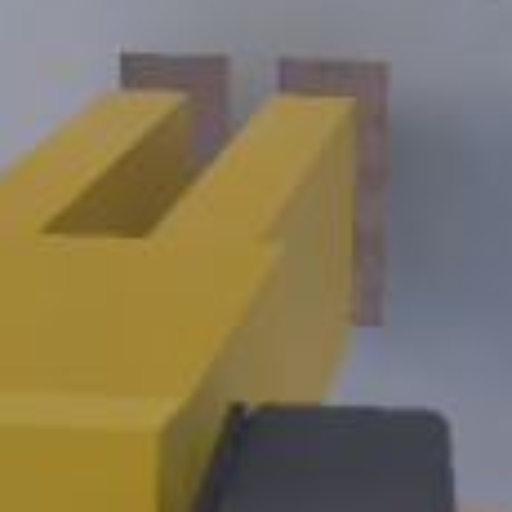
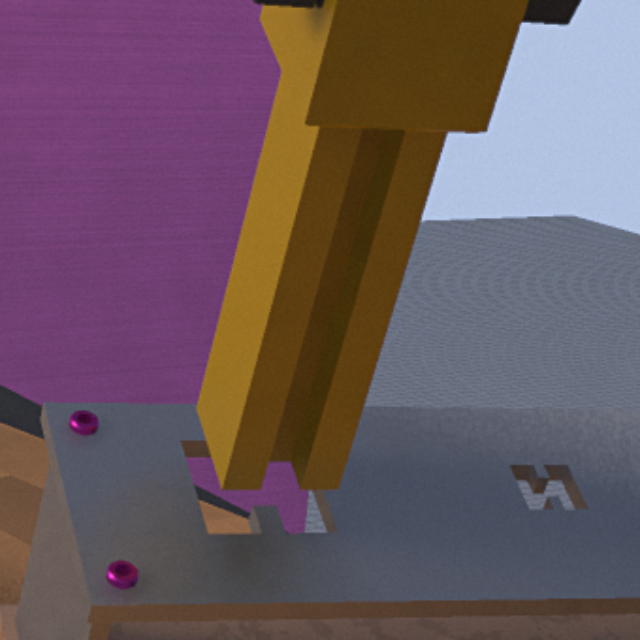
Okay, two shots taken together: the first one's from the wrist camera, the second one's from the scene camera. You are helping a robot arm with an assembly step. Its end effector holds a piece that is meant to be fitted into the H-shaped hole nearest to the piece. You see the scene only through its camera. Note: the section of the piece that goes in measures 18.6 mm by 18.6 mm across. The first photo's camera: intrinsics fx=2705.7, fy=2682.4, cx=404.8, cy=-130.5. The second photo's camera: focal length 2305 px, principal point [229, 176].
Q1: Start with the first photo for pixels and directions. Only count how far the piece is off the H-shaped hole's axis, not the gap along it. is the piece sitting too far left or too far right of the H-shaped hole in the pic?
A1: too far left
